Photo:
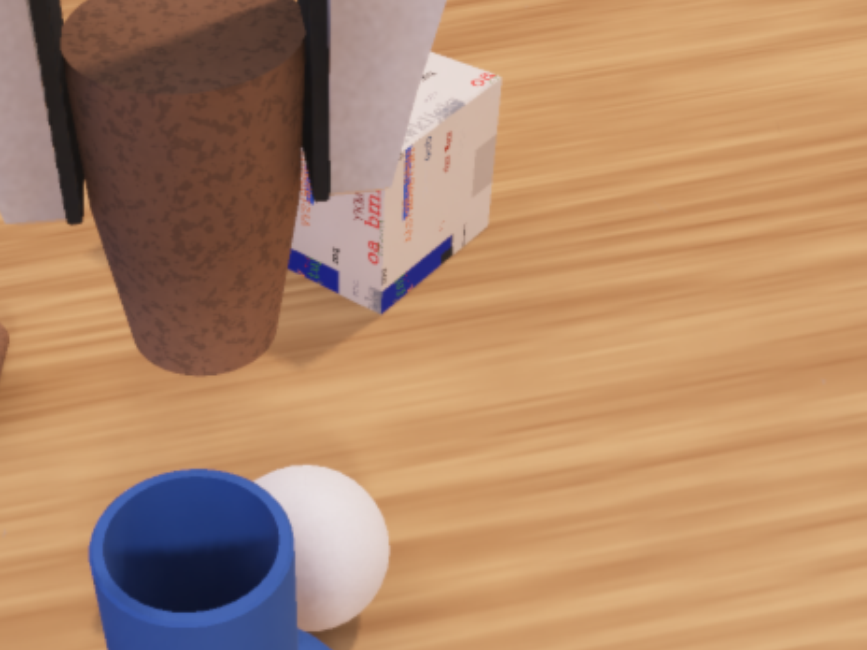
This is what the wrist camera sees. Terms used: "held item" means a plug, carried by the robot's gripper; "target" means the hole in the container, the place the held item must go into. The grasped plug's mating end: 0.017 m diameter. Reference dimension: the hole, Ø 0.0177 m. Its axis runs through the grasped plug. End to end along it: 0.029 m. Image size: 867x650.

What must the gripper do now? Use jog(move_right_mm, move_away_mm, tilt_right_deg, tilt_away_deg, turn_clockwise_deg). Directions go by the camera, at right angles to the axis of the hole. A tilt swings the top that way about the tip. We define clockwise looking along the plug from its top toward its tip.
jog(-3.4, -2.4, -1, 1, 0)
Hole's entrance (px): [190, 541]
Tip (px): [204, 326]
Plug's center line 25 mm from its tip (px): [185, 74]
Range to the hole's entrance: 13.3 cm
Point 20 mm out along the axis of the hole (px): [173, 396]
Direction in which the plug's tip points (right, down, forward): [0.07, 0.71, 0.70]
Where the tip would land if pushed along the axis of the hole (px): [222, 519]
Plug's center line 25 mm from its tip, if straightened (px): [180, 72]
